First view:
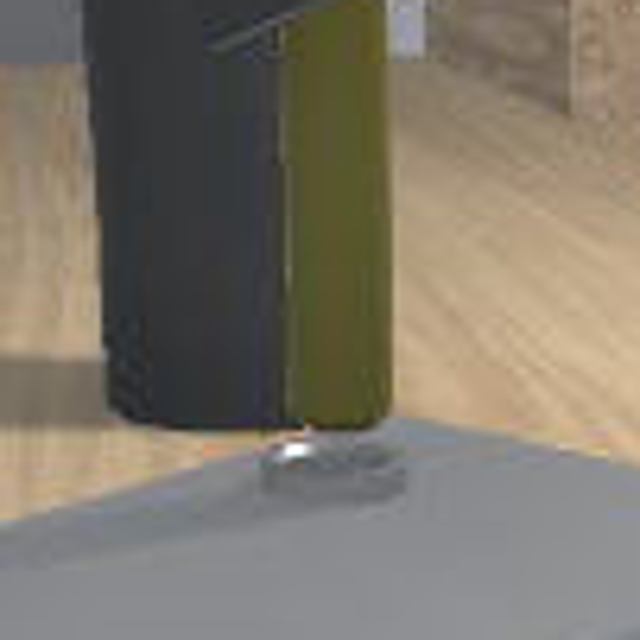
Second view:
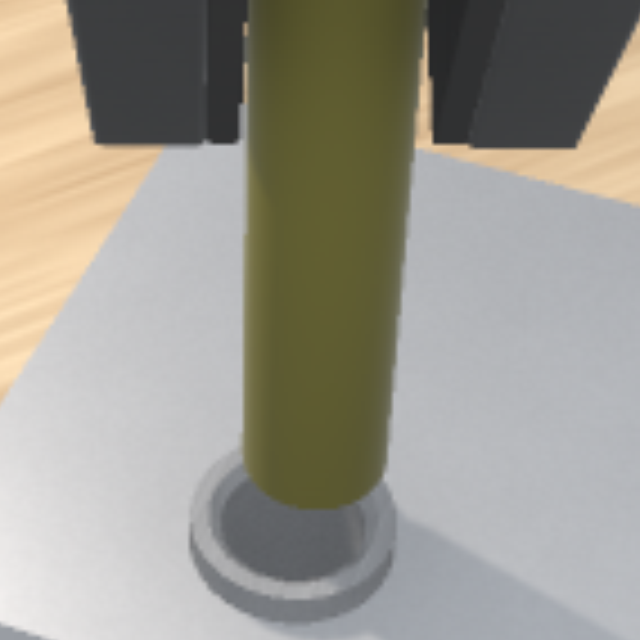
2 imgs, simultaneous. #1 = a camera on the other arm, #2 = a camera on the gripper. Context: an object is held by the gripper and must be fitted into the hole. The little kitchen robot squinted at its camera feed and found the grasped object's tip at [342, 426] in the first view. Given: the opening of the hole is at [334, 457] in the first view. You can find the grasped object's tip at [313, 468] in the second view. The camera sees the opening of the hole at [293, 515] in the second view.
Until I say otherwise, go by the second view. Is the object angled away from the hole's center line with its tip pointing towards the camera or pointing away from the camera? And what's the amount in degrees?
away, 1°
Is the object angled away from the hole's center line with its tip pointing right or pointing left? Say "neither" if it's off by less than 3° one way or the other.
neither
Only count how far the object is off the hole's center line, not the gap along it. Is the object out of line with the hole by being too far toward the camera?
No
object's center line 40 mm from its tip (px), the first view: [335, 80]
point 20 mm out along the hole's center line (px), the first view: [333, 290]
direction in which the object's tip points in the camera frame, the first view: [0.04, 0.97, 0.26]
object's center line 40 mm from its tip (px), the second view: [331, 106]
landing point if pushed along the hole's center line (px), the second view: [311, 501]
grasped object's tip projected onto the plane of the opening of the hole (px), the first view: [342, 462]
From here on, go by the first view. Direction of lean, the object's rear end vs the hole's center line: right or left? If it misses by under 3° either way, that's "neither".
neither
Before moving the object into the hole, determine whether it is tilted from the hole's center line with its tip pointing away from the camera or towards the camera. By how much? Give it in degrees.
towards, 1°
